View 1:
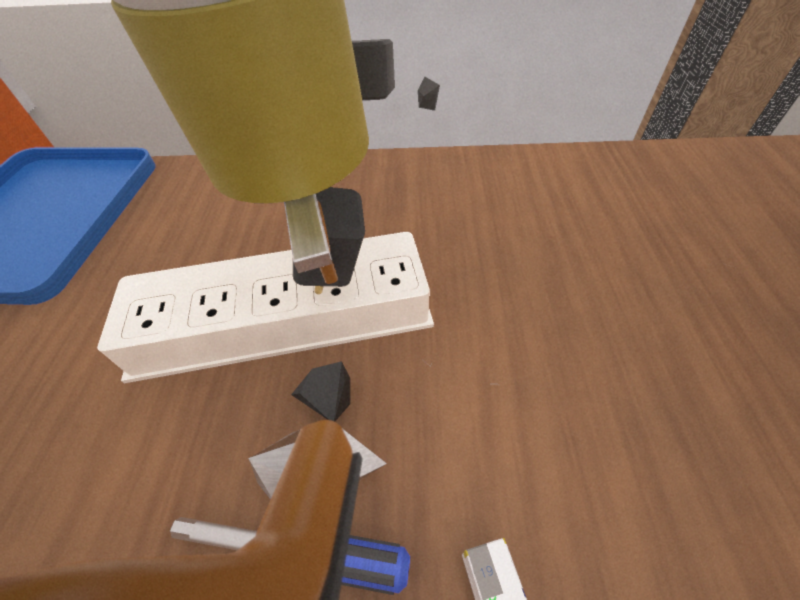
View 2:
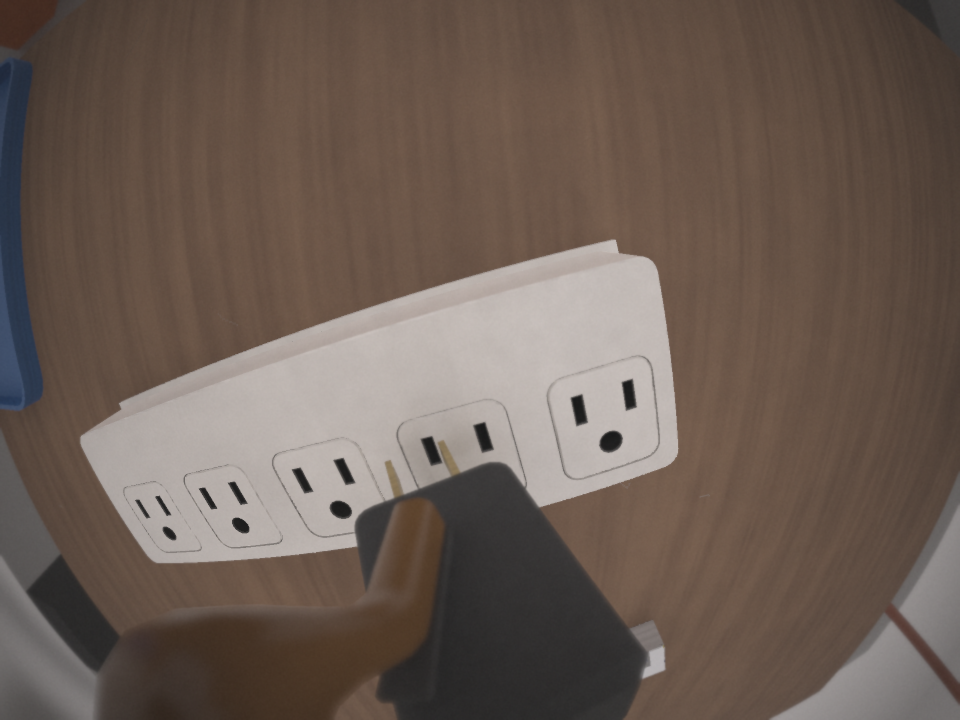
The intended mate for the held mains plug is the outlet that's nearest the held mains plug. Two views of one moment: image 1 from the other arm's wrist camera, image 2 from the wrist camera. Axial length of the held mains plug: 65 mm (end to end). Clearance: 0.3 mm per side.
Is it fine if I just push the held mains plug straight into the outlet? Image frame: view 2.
Not yet. Swing the held mains plug's rear end 18.4° to the left and 3.8° nearer to the camera, pivoting on its tip. Twist it 2.2° anticlockwise, as seen from its rear end. Shift the held mains plug 9.1 mm to the right and 2.9 mm nearer to the camera. Then guide it straight in.
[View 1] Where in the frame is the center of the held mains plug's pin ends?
[318, 282]
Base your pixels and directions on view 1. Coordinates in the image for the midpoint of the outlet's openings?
[334, 284]
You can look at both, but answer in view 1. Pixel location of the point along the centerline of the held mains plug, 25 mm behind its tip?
[322, 258]
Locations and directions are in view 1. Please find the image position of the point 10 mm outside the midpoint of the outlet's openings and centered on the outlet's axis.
[332, 273]
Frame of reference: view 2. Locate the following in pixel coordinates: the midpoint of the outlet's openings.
[463, 462]
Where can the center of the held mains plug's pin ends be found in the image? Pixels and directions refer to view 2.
[424, 476]
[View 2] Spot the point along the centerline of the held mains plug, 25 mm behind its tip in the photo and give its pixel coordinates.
[456, 553]
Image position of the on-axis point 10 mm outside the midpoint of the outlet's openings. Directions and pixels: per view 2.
[463, 486]
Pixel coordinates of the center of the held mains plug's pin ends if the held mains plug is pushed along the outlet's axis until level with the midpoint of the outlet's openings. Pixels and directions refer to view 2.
[425, 469]
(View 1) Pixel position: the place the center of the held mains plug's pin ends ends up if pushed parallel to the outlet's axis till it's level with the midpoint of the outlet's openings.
[318, 286]
